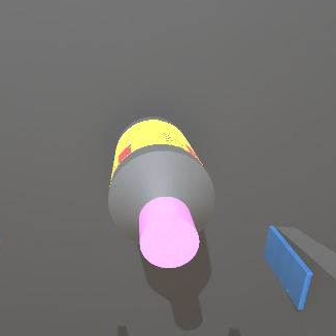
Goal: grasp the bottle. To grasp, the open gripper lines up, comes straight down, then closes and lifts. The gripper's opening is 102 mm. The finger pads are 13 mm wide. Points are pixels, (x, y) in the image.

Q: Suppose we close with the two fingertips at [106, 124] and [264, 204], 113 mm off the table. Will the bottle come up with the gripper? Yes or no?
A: No
